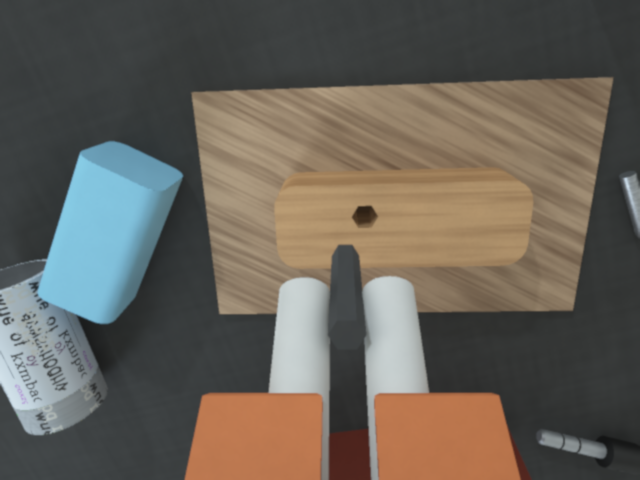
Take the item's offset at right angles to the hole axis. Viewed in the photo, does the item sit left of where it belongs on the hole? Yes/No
Yes
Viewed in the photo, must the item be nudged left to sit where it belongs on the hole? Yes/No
No
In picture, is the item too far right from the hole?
No
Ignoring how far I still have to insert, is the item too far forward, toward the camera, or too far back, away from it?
It's too far back.
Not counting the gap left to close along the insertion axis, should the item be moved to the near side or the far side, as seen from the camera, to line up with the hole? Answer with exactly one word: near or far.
near
